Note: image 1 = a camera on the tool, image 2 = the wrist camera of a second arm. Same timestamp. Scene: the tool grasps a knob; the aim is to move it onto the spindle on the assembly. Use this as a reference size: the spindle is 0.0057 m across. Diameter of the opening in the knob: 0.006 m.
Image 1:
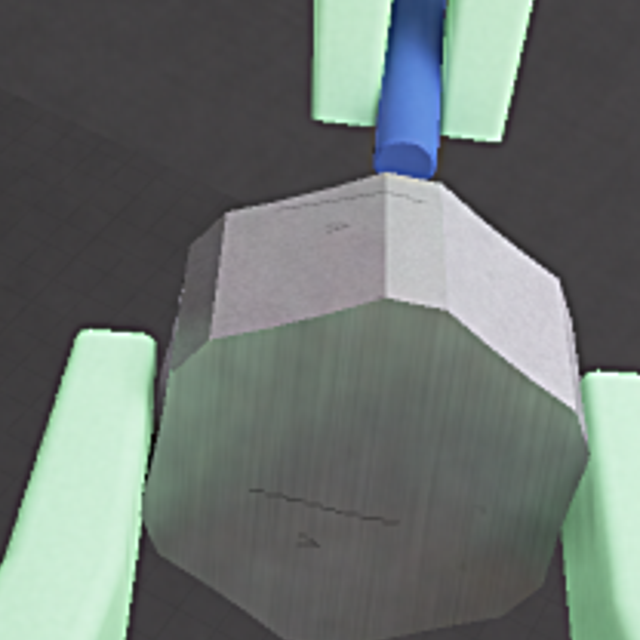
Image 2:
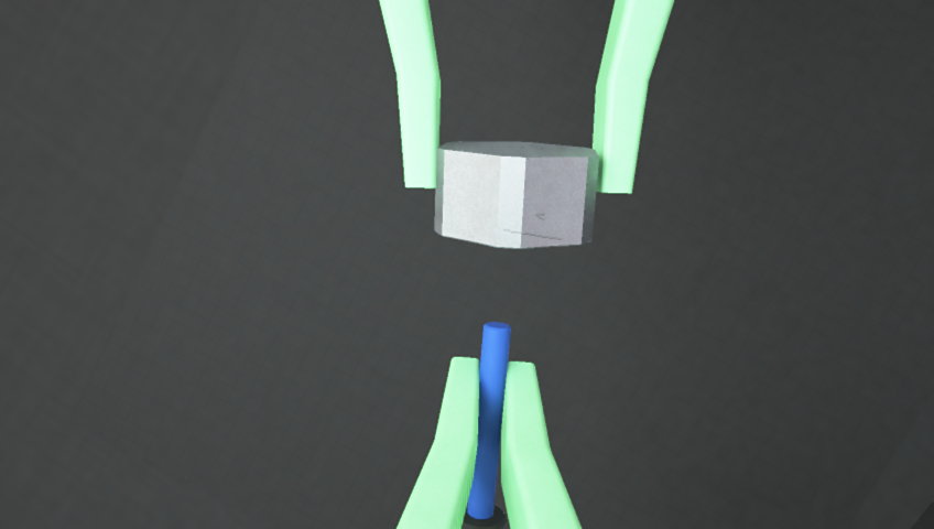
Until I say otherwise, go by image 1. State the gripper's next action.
Tilt the knob's rear end 3° to the left and 5° further from the camera, pivoting on its leading end. Move the knob 2.1 mm to the right and 4.5 mm nearer to the camera. Then guide it straight on.
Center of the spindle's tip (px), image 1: (404, 164)
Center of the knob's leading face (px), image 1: (364, 346)
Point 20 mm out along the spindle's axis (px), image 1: (393, 311)
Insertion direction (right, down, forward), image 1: [0.07, -0.57, 0.82]
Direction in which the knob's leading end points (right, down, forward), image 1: [0.02, -0.49, 0.87]
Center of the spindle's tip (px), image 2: (497, 325)
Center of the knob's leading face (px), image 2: (514, 230)
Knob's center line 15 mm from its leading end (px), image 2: (518, 158)
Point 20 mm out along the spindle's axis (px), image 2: (506, 229)
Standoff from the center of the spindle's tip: 19.5 mm
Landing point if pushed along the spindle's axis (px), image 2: (505, 320)
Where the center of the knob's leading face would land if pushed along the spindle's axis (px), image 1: (377, 202)
